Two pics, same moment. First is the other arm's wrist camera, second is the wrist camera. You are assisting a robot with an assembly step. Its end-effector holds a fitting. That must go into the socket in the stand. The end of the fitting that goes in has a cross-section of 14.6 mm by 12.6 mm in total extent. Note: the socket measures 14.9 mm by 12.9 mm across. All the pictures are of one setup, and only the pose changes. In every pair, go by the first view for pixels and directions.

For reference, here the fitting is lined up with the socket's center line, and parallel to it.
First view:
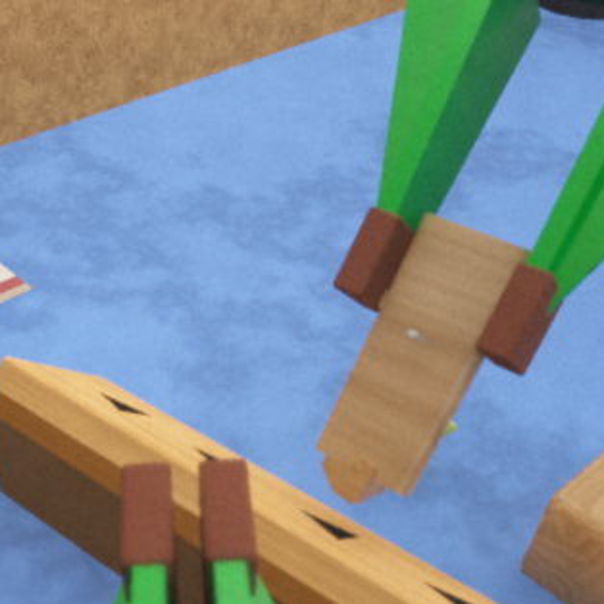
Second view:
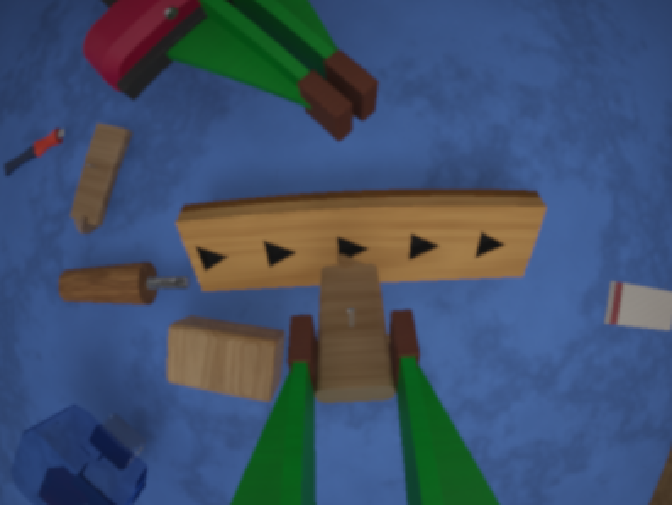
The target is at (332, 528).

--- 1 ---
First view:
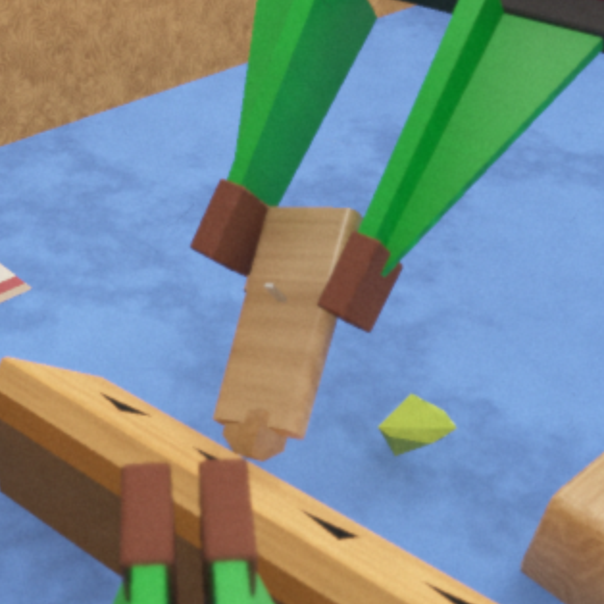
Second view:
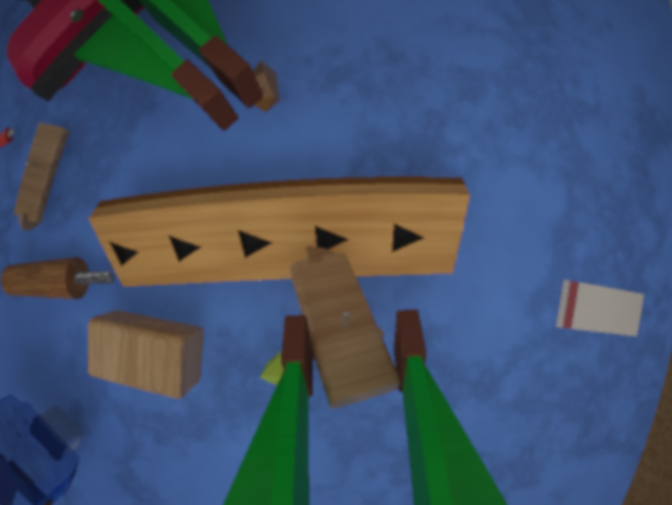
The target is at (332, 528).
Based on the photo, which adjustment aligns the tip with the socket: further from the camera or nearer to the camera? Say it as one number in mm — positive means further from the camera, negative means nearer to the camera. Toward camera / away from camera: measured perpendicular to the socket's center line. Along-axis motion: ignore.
-9
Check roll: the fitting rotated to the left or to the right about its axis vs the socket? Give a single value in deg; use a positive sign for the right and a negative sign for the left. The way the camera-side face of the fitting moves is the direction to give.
-5
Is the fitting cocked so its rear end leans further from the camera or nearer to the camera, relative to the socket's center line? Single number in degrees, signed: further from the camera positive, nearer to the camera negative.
17
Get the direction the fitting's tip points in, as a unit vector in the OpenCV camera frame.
[-0.27, 0.95, -0.16]
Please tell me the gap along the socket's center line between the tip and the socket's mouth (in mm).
4
